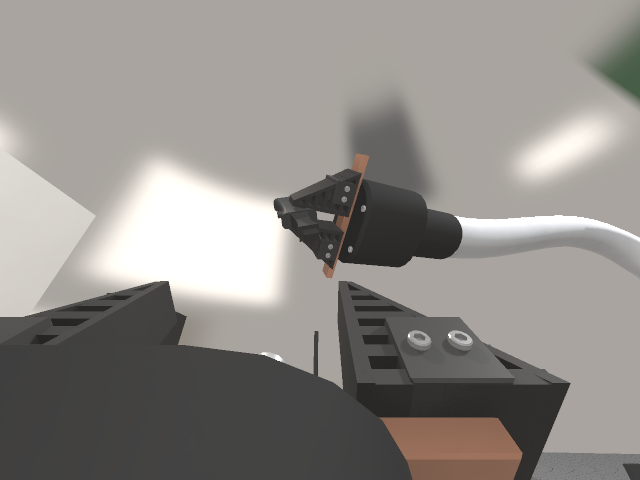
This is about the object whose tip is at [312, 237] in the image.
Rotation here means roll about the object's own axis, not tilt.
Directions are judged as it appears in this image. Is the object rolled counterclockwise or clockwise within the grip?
counterclockwise

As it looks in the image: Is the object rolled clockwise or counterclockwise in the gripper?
counterclockwise

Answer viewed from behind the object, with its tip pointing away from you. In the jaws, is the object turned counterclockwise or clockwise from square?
clockwise
